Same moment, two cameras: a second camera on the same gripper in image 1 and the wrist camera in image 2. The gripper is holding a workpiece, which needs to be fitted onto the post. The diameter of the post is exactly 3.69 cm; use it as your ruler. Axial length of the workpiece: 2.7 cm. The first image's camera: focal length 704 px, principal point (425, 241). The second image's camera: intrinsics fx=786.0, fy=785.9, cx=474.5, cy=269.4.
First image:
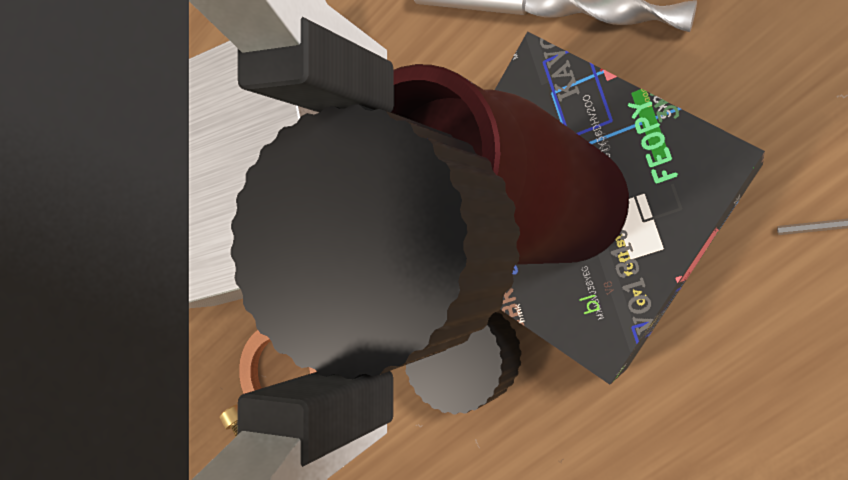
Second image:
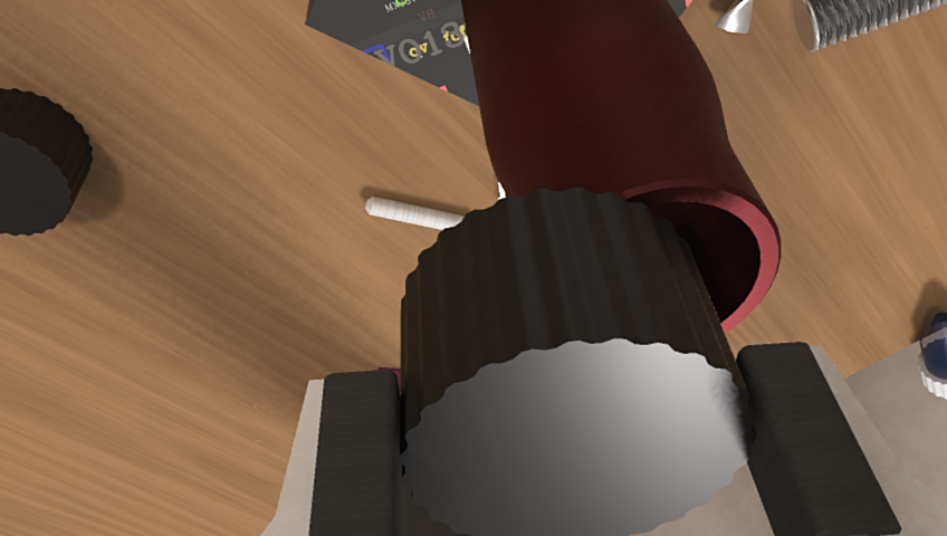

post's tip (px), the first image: (410, 156)
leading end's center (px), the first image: (411, 241)
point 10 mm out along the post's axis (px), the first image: (386, 149)
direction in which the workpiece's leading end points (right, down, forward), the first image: [0.41, 0.00, 0.91]
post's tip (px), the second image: (659, 282)
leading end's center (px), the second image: (549, 307)
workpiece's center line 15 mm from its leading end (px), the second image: (564, 386)
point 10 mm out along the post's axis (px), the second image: (678, 330)
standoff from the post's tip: 2.0 mm
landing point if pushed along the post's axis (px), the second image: (547, 297)
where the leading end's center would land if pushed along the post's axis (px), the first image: (415, 241)

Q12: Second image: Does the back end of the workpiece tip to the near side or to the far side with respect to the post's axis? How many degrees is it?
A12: 0 deg

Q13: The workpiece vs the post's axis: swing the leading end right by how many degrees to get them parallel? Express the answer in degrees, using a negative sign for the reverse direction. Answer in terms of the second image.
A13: -1

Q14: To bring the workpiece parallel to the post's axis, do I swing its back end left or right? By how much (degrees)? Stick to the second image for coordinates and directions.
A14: 1 deg right

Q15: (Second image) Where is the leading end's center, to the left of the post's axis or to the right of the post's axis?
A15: left

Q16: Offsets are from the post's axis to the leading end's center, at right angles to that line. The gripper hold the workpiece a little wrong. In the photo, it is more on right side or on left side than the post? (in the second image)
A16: Left side

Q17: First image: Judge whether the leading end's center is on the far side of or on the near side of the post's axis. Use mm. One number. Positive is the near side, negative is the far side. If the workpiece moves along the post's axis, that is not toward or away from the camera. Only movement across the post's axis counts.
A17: 4.3

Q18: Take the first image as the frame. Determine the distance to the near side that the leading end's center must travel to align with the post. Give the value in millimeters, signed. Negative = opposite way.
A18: -4.3
